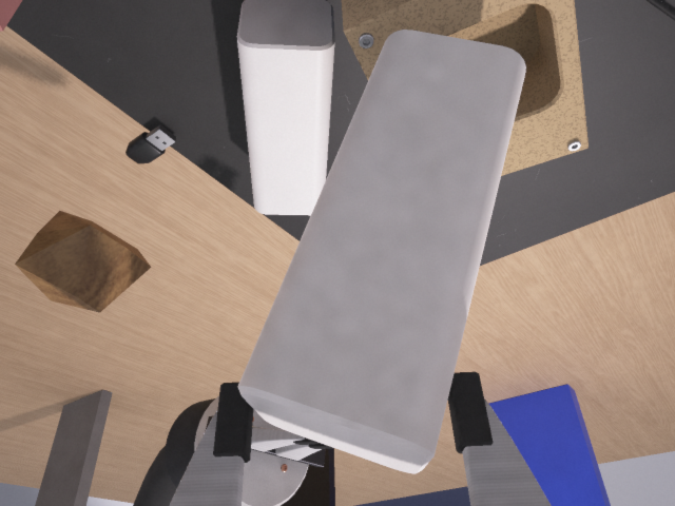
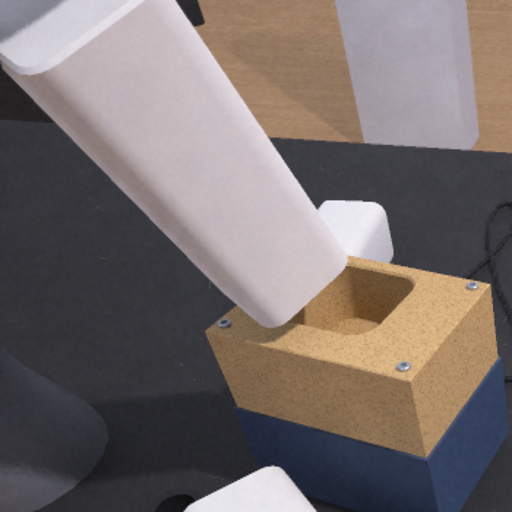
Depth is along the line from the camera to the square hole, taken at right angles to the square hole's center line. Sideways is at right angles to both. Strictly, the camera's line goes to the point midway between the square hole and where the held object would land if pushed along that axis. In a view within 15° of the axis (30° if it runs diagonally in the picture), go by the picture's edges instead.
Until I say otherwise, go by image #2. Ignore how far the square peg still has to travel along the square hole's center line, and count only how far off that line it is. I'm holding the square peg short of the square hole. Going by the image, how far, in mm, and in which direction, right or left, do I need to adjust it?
21 mm, right

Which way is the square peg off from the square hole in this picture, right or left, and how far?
Left, 21 mm

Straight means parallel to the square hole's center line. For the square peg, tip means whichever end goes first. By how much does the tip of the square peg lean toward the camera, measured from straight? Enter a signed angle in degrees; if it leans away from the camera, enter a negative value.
-16°

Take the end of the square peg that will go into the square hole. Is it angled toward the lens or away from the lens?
Away from the lens

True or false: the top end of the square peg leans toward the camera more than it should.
True

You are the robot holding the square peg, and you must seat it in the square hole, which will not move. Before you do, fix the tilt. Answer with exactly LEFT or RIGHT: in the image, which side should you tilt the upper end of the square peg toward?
RIGHT

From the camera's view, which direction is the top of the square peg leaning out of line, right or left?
Left

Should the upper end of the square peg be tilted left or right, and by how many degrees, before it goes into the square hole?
Right, 16 degrees

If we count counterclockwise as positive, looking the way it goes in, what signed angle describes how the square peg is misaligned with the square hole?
-23°

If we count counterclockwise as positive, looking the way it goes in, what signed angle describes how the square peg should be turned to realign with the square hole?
23°
